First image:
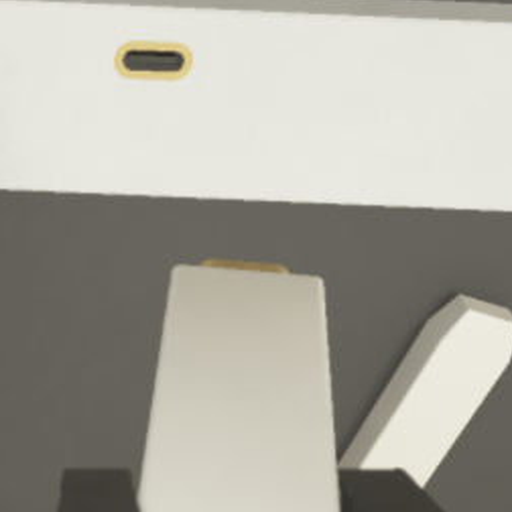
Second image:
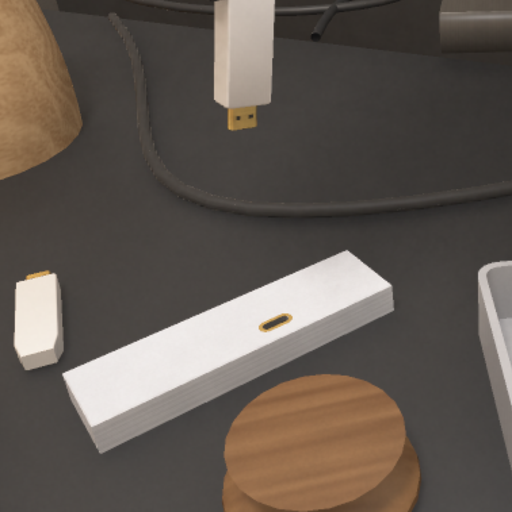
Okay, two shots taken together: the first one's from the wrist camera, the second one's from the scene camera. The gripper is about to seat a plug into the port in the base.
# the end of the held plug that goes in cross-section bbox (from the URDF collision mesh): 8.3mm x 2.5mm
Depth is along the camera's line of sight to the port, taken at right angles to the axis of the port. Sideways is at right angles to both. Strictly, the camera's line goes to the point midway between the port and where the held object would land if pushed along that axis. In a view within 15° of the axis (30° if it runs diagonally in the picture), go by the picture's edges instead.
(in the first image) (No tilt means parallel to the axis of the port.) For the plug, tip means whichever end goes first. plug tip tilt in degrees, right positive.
10.2
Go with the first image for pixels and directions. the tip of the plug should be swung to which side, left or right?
left
